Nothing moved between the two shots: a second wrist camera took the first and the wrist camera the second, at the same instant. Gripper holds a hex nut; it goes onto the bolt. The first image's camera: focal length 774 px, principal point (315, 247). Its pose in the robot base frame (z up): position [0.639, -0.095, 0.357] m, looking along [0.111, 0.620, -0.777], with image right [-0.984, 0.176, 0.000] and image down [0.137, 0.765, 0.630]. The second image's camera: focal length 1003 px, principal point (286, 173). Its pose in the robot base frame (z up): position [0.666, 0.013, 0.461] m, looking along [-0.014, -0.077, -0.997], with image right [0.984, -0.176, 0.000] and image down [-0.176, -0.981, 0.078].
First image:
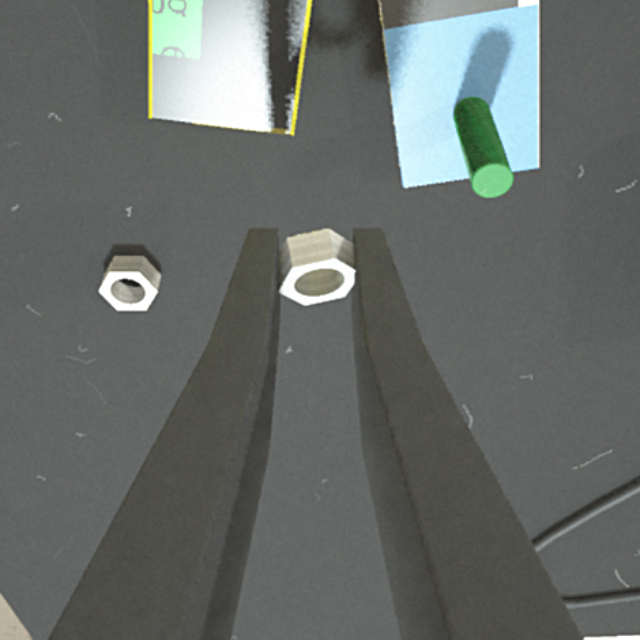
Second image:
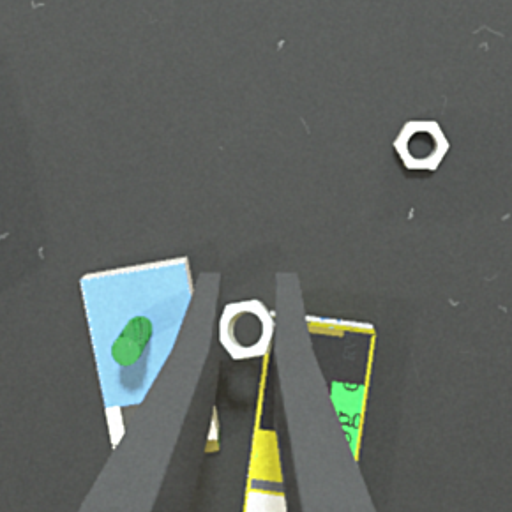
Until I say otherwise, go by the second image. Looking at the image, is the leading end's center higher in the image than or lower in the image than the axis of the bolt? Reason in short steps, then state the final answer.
Leading end at (250, 330), bolt at (125, 351)
Gap along the axis ≈ 7.9 mm
Pushed straight on, it lands at (252, 320)
Its miss has a component of 30.7 px up in the image
Scale that way ≈ 5.04 px/mm
Offset = 30.7 / 5.04 = 6.1 mm
=> higher
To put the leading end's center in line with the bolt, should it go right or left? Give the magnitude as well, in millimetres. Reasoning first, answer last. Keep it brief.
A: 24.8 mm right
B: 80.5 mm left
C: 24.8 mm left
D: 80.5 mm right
Leading end at (250, 330), bolt at (125, 351)
Gap along the axis ≈ 7.9 mm
Pushed straight on, it lands at (252, 320)
Its miss has a component of 127.0 px right
Scale that way ≈ 5.12 px/mm
Offset = 127.0 / 5.12 = 24.8 mm
=> C
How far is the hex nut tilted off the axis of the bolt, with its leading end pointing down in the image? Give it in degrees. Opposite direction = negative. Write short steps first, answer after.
Leading end at (250, 330)
10 mm back along its center line: (240, 327)
If it were straight, that would be at (248, 343)
The difference has a component of 15.0 px up in the image
At about 5.54 px/mm, that's 15.0 / 5.54 = 2.7 mm
Its rear end leans asin(2.7 / 10) = 16° that way, so its leading end points down in the image
=> 16
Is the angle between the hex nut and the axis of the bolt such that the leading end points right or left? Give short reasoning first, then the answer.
Leading end at (250, 330)
10 mm back along its center line: (240, 327)
If it were straight, that would be at (248, 343)
The difference has a component of 8.9 px left
At about 5.63 px/mm, that's 8.9 / 5.63 = 1.6 mm
Its rear end leans asin(1.6 / 10) = 9° that way, so its leading end points right
=> right
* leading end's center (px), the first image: (313, 251)
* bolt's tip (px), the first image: (492, 181)
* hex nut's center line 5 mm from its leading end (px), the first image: (319, 282)
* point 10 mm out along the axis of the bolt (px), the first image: (506, 225)
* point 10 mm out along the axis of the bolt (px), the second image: (116, 365)
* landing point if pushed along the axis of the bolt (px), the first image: (313, 216)
